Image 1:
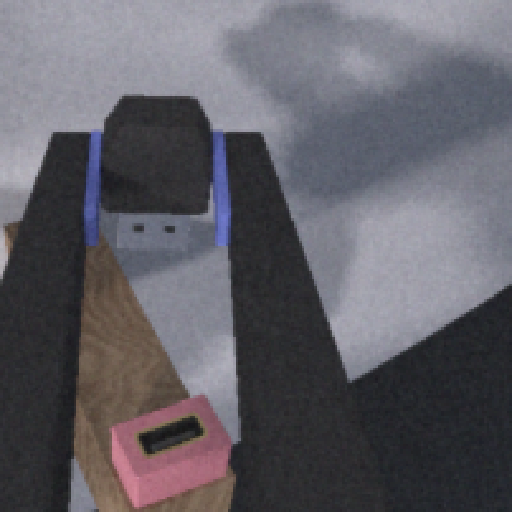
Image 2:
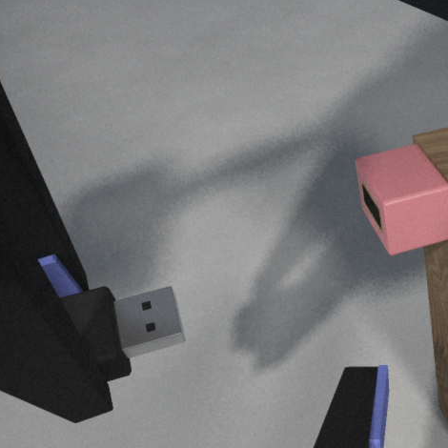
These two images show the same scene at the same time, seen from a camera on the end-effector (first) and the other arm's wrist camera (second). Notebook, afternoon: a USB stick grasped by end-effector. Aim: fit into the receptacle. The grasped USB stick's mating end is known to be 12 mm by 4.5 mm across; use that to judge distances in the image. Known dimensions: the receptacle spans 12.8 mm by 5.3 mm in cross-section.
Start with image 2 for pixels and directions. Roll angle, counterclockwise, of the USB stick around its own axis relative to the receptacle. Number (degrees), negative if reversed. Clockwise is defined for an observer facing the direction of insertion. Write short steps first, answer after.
Across its tip, its midline runs from (173, 290) to (184, 338)
Matched to the receptacle, that would run from (176, 297) to (181, 330)
So it's rolled about 24° clockwise
So: -24
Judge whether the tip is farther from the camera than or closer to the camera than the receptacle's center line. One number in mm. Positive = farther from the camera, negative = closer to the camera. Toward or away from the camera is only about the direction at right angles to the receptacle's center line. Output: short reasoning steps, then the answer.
Image 2: tip at (178, 313), receptacle at (371, 206)
Image 1: tip at (152, 241), receptacle at (171, 435)
Let g be the gap along the axis, d the offset away from image 2's camera, and s the offset downward in image 2
s ≈ 11.4 mm
In image 2 it looks 45.5 mm out along the axis: 0.98 g + 0.19 d - 0.01 s = 45.5
In image 1 it looks 33.7 mm out along the axis: 0.48 g + 0.78 d + 0.4 s = 33.7
Solving: g = 44.6 mm, d = 9.9 mm
So: 9.9
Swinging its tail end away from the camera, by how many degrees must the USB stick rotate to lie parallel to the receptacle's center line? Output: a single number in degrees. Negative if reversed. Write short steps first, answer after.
Tip at (178, 313)
10 mm back along its center line: (130, 327)
If it were straight, that would be at (130, 327)
The difference has a component of 0.1 px farther from the camera
At about 0.68 px/mm, that's 0.1 / 0.68 = 0.1 mm
Its tail end leans asin(0.1 / 10) = 1° that way, so its tip points closer to the camera
So: -1
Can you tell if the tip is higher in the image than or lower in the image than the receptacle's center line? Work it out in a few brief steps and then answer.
Tip at (178, 313), receptacle at (371, 206)
Gap along the axis ≈ 44.5 mm
Pushed straight in, it lands at (377, 257)
Its miss has a component of 51.3 px down in the image
Scale that way ≈ 4.5 px/mm
Offset = 51.3 / 4.5 = 11.4 mm
So: Lower
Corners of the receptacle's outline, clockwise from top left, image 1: (136, 435), (194, 414), (205, 434), (147, 455)
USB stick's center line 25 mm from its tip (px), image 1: (158, 135)
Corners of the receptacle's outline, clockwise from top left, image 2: (361, 182), (379, 210), (382, 231), (364, 202)
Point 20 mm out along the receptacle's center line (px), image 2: (280, 230)
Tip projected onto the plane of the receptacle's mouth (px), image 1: (148, 377)
